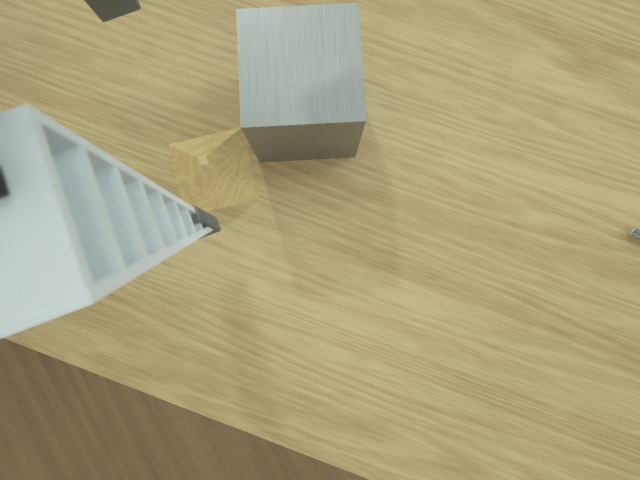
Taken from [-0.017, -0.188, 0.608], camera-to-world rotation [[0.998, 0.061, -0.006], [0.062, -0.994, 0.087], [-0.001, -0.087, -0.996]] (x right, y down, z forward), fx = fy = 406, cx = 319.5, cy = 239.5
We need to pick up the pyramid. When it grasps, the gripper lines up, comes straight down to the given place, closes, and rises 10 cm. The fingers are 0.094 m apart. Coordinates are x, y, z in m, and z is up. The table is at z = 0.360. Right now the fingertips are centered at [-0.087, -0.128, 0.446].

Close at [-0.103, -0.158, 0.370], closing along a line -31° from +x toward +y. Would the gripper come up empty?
Yes
